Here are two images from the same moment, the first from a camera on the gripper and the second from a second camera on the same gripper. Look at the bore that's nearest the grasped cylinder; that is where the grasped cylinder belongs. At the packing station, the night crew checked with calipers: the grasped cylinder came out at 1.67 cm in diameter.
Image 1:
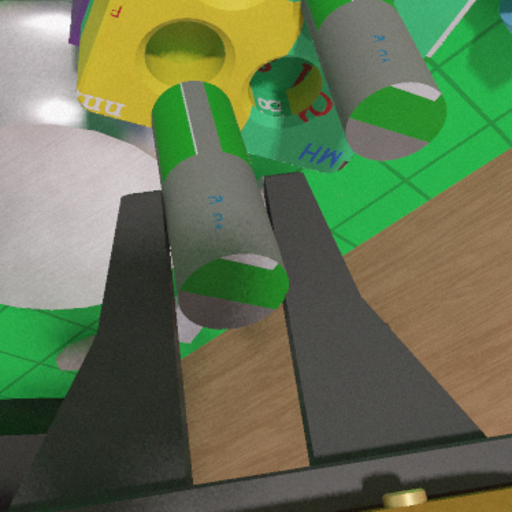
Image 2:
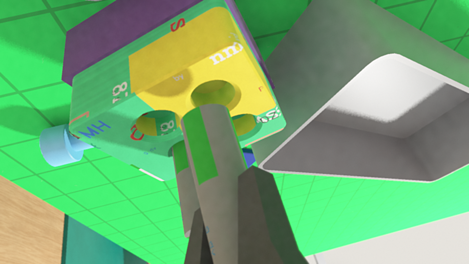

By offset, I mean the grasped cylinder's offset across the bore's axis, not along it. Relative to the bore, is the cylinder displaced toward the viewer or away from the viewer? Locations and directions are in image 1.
Away from the viewer
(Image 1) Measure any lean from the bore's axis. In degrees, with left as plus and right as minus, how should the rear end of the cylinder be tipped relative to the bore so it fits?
+4°
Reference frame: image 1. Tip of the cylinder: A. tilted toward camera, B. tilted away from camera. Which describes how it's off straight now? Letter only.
B
